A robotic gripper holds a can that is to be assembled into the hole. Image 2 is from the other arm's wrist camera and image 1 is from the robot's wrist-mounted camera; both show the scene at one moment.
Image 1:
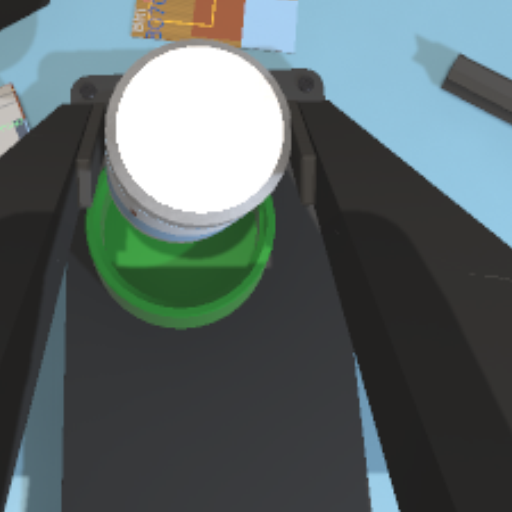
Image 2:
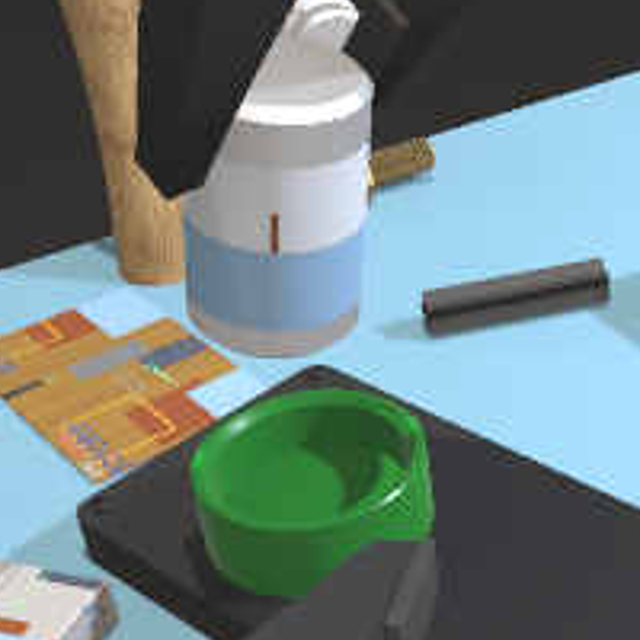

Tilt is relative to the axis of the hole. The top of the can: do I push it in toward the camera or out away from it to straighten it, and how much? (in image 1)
Out away from the camera, 10 degrees
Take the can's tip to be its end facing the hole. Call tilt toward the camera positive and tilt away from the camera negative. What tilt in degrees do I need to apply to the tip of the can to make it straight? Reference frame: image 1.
+10°
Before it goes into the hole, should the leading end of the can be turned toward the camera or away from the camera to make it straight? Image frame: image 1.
toward
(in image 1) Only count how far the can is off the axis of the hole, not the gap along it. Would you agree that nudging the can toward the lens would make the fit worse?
No
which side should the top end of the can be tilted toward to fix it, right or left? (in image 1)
left
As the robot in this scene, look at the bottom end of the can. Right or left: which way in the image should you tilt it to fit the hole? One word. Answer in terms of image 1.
right
